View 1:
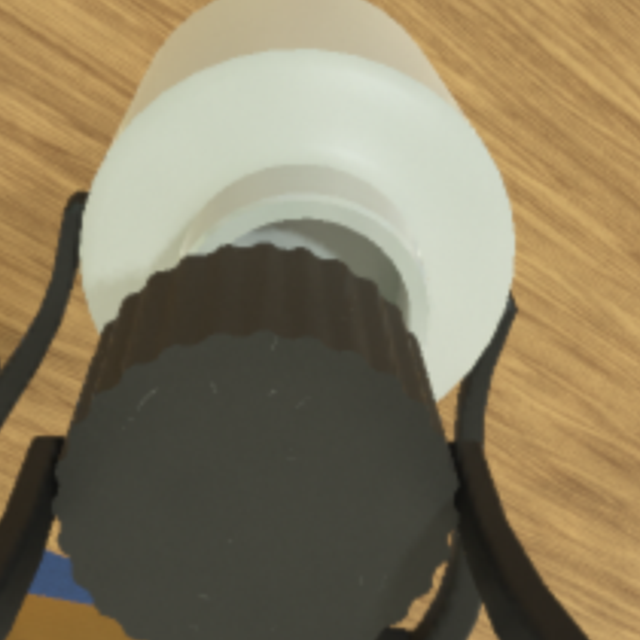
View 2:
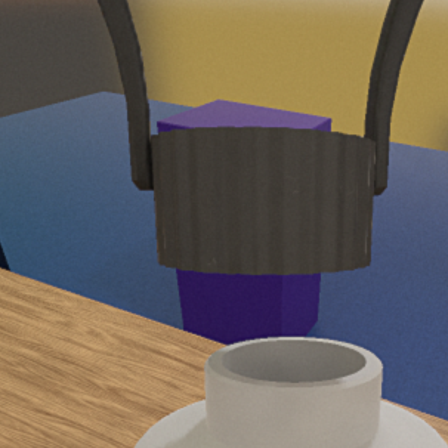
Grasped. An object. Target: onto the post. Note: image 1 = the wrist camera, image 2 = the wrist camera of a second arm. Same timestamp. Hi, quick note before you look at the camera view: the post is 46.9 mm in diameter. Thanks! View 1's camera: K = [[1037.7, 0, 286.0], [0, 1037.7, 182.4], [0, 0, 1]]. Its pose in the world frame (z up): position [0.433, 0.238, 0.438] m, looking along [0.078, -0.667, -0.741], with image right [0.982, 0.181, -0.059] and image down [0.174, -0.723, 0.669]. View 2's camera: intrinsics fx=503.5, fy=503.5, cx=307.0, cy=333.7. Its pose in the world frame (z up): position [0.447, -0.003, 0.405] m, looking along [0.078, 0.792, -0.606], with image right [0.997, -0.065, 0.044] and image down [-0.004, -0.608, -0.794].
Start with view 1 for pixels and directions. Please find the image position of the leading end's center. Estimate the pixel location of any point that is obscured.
(258, 399)
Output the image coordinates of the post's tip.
(301, 320)
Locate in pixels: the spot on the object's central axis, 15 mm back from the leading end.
(257, 456)
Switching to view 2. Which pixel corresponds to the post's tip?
(293, 358)
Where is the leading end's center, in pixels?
(266, 261)
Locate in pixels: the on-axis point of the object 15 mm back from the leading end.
(265, 198)
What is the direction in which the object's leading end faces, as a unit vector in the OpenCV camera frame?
[-0.02, 0.97, 0.24]
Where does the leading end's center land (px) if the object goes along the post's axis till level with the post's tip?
(266, 360)
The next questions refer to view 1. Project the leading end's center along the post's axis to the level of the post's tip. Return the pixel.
(259, 322)
